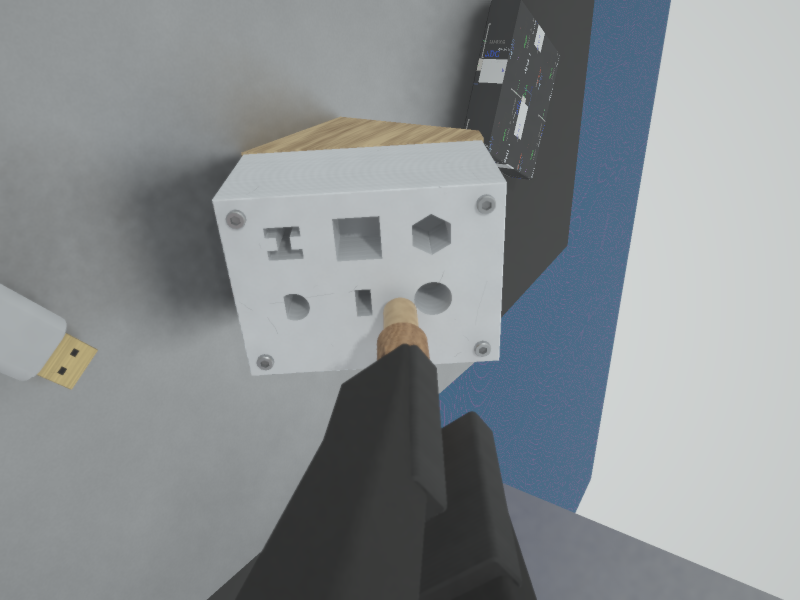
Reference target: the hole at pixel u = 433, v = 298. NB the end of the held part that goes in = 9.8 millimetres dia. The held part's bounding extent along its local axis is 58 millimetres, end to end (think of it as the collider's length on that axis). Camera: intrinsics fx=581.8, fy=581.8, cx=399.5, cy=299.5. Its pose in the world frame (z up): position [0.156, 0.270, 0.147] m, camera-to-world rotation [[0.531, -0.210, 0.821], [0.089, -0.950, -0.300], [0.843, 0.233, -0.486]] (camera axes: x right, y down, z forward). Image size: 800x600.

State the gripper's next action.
Shift the held part 10 mm right and 1 mm toward the camera. Then push it straight in.
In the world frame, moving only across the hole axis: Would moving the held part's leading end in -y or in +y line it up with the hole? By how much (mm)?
3 mm +y
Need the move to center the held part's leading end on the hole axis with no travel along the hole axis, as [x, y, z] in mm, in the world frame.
[5.0, 3.3, 8.2]
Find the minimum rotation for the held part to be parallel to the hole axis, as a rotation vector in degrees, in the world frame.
[0, 0, 0]
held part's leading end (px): (400, 311)
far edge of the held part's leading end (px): (401, 324)
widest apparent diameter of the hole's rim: 38 px
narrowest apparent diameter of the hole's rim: 33 px
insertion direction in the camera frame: [-0.04, -0.50, 0.87]
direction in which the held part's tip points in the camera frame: [-0.04, -0.50, 0.87]
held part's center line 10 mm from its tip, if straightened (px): (401, 330)
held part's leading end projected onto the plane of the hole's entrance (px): (399, 306)
